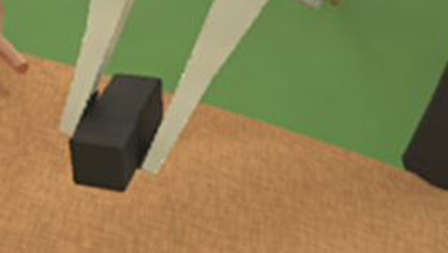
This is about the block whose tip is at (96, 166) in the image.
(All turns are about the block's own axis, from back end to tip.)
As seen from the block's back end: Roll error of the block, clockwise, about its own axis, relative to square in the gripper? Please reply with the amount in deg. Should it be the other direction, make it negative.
22
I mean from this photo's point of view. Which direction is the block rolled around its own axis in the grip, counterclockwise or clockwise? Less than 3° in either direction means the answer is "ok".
counterclockwise
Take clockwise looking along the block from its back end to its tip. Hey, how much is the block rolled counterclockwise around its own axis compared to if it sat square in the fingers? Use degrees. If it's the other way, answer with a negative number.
-22
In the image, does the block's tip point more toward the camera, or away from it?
toward
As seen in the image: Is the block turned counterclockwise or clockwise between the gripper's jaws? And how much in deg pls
counterclockwise, 22°
